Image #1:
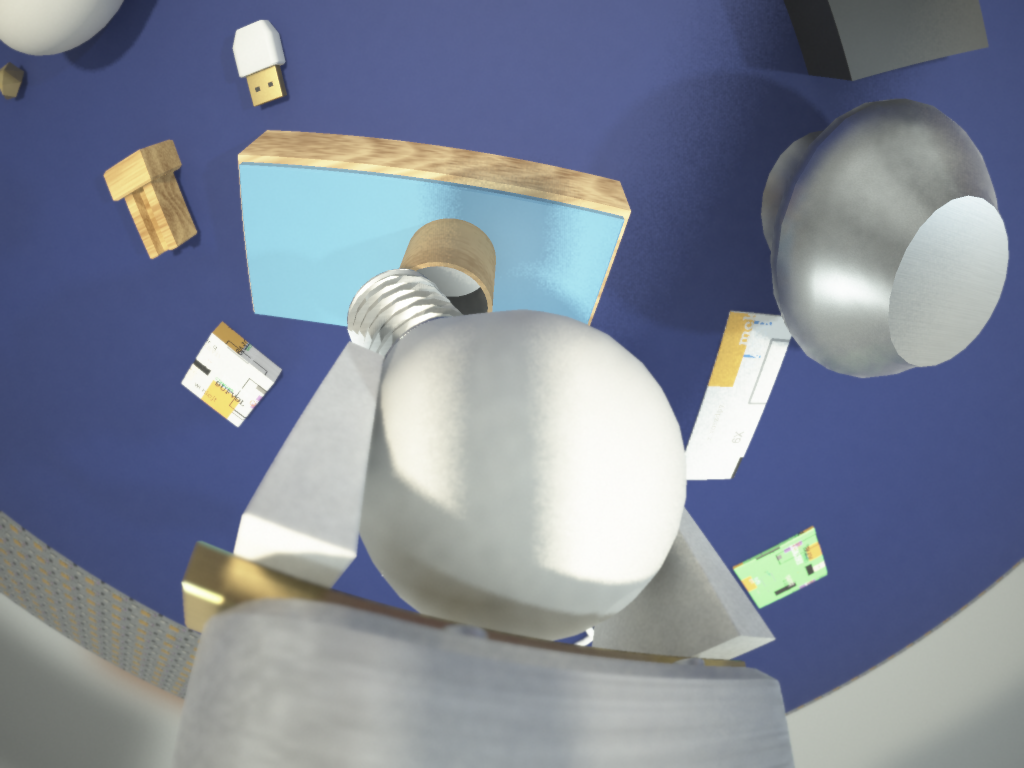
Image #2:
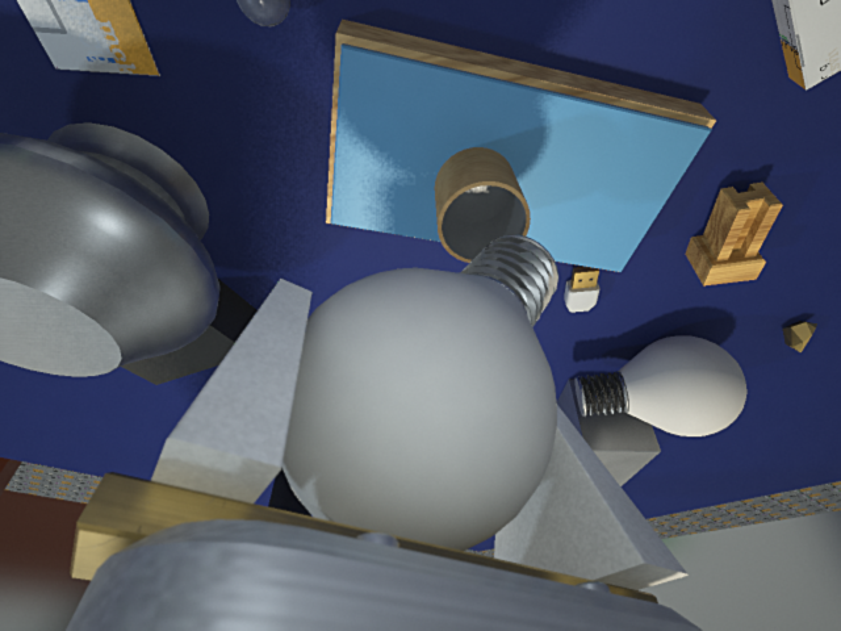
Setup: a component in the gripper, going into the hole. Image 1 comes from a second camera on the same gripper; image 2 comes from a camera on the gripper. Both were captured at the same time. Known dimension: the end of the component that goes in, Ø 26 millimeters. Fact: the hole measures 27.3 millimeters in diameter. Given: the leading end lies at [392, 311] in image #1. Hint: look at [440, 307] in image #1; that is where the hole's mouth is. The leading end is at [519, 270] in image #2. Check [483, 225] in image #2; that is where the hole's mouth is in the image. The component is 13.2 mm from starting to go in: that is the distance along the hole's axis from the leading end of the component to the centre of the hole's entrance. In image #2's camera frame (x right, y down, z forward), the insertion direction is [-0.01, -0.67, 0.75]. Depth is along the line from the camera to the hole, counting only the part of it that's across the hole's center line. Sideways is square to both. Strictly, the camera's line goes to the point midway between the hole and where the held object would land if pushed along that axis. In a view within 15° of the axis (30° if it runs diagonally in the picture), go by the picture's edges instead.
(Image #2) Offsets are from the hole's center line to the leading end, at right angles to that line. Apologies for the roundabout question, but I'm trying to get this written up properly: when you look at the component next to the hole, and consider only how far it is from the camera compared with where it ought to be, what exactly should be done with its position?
Move it closer to the camera
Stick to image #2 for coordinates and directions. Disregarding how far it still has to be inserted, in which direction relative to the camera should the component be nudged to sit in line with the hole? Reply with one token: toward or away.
toward
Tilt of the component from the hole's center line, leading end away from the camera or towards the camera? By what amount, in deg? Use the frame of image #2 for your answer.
13° away
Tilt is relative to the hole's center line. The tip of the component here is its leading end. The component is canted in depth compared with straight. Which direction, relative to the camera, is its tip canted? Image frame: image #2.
Away from the camera
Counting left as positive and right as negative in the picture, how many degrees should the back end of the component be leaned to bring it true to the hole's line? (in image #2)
-30°
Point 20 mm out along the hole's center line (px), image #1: [430, 352]
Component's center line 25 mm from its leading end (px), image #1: [432, 365]
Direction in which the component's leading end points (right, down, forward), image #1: [-0.53, -0.59, 0.61]
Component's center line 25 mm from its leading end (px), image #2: [484, 314]
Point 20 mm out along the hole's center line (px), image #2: [492, 260]
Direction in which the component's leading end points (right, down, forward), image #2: [0.53, -0.56, 0.64]
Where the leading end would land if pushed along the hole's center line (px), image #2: [511, 247]
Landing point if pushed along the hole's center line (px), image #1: [401, 283]
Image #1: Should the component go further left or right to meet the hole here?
right
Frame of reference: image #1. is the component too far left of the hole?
yes
